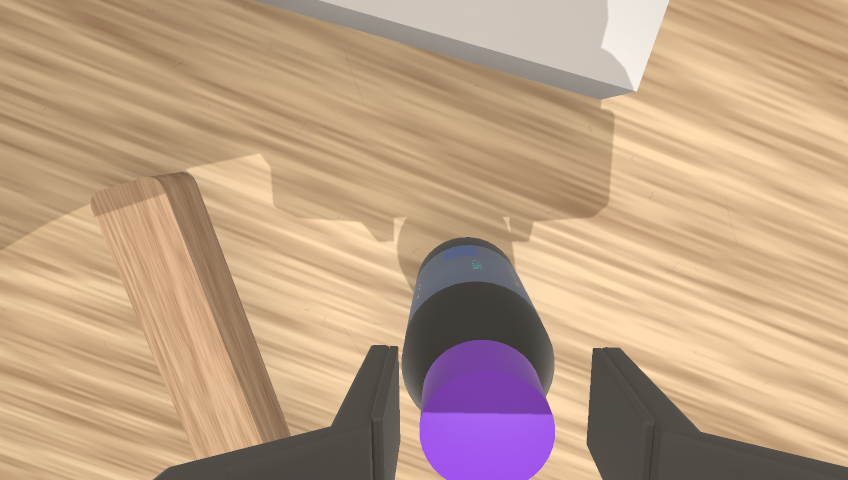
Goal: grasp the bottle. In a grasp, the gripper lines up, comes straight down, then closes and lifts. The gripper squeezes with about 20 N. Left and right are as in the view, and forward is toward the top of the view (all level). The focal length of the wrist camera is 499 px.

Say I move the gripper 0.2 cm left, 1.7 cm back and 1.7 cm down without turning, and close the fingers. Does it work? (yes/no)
yes
